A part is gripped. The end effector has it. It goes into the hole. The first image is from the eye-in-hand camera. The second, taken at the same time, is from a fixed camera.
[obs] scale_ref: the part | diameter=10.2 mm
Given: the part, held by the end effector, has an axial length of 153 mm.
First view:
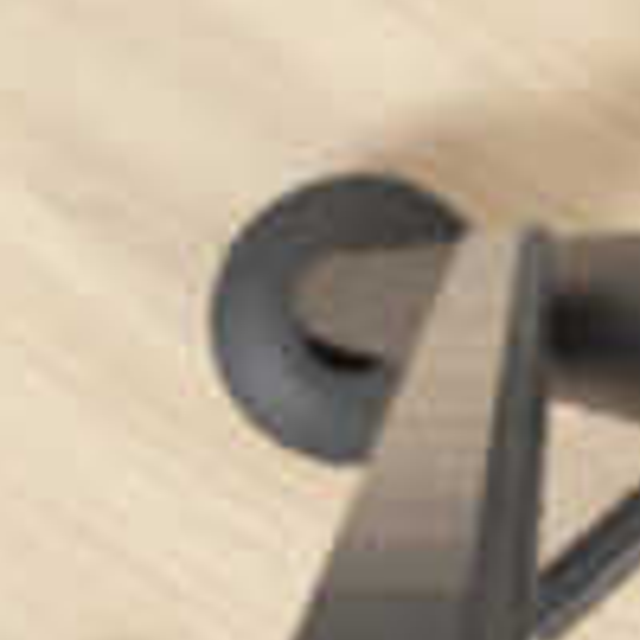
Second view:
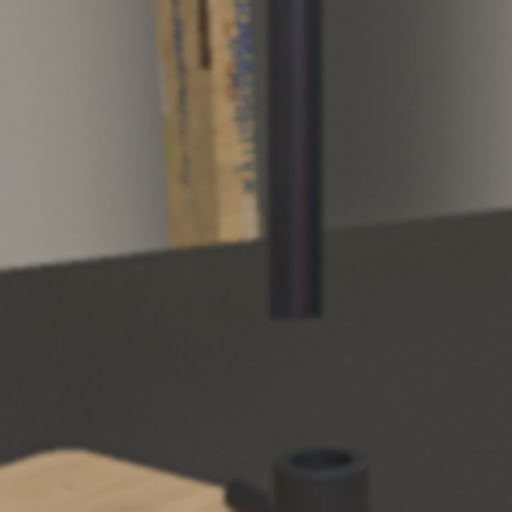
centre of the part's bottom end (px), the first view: x=342, y=298
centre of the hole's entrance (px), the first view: x=350, y=327
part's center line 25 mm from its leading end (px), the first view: x=374, y=301
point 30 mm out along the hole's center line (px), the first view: x=342, y=334
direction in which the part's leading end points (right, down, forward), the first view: [-0.28, 0.04, 0.96]
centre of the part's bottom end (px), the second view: x=294, y=317
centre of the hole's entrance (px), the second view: x=320, y=459
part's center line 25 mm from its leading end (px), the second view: x=294, y=178
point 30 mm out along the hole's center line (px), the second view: x=315, y=303
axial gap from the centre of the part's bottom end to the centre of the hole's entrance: 27.3 mm
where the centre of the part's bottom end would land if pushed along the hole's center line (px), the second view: x=299, y=459
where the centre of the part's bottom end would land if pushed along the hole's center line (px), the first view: x=350, y=295
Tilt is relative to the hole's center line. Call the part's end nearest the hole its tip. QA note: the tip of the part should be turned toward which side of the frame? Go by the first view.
Right
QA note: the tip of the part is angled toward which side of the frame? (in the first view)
Left
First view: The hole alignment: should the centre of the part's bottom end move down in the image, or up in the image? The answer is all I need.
down
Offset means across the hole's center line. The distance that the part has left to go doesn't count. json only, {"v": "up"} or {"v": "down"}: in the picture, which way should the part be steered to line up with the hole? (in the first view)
{"v": "down"}
